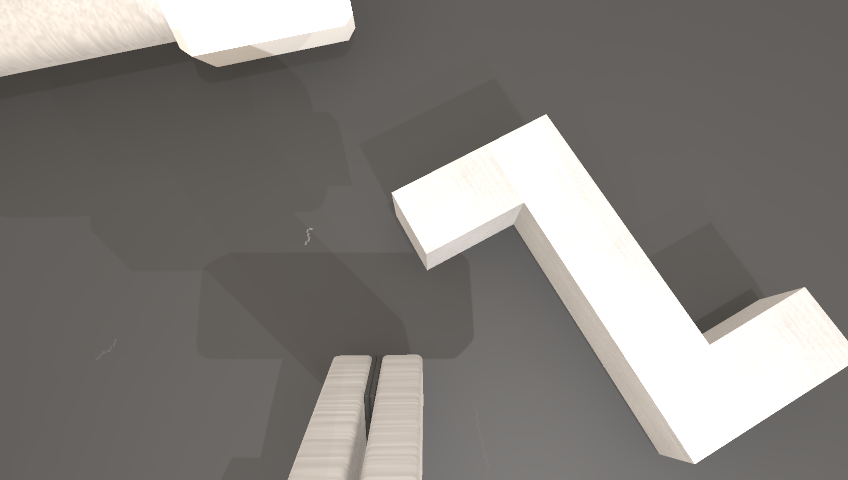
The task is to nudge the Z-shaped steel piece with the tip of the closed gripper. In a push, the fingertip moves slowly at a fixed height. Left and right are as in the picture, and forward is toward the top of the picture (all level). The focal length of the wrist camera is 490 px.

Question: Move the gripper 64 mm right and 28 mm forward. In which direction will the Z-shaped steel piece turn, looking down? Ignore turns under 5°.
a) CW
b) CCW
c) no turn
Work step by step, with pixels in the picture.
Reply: The push goes from (378, 379) to (619, 272).
In the picture, it goes mostly right.
The center of mass is at (600, 278). Projected to the push's height, it's at (595, 281).
The push's line passes through the center of mass.
Pushing right, through the center of mass, slides it with almost no turn.
Answer: c

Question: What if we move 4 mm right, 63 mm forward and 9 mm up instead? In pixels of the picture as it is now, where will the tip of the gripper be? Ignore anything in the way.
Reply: (397, 141)

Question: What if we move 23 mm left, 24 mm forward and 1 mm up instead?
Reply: (295, 288)

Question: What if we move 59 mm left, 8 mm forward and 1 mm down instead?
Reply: (155, 347)

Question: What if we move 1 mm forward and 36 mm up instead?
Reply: (358, 368)

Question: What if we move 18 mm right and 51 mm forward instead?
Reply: (447, 193)
